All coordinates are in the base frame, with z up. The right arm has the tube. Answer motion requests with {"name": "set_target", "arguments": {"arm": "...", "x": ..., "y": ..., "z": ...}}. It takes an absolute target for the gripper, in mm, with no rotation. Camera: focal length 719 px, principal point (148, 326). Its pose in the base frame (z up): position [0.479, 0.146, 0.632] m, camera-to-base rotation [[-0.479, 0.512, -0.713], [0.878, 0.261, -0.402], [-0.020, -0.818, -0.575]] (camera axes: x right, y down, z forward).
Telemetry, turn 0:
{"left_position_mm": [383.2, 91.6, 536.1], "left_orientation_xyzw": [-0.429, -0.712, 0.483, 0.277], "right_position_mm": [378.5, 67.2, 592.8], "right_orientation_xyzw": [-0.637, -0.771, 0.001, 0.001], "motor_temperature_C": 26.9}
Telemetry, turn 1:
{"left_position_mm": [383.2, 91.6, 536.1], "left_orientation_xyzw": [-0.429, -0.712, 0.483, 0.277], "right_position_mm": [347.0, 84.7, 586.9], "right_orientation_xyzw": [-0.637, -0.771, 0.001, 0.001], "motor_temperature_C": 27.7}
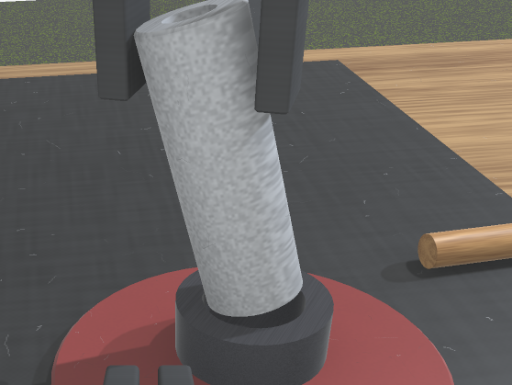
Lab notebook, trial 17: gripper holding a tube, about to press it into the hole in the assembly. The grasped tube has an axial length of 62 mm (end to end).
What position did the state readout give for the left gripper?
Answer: [383.2, 91.6, 536.1]
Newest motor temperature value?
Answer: 27.7 C
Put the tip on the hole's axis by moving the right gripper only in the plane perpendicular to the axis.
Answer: {"name": "set_target", "arguments": {"arm": "right", "x": 346.1, "y": 84.5, "z": 586.9}}
